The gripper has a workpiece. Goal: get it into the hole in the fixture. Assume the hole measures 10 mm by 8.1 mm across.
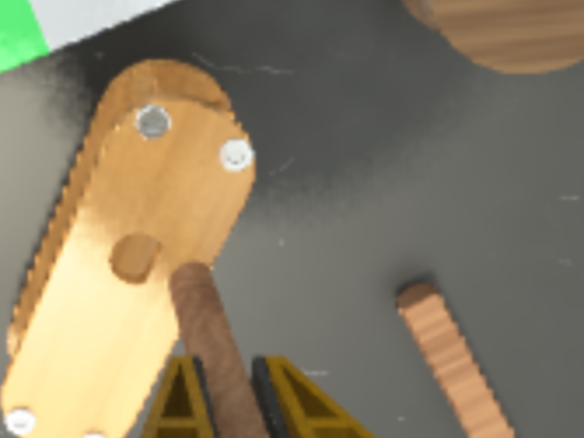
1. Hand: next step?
Twist the workpiece 21° clockwise, as seen from its back end. Shift the workpiece 9 mm to the left and 6 mm toward the viewer. Then guide it straight in.
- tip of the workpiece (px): (192, 283)
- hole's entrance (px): (137, 259)
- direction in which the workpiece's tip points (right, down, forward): [-0.04, -0.48, 0.88]
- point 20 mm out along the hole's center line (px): (145, 313)
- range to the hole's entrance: 17.2 cm
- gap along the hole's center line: 1 mm
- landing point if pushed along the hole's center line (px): (192, 281)
